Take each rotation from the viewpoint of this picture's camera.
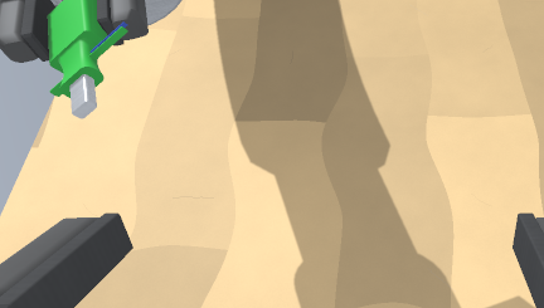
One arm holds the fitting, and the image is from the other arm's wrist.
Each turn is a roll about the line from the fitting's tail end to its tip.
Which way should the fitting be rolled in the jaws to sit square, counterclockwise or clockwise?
Clockwise
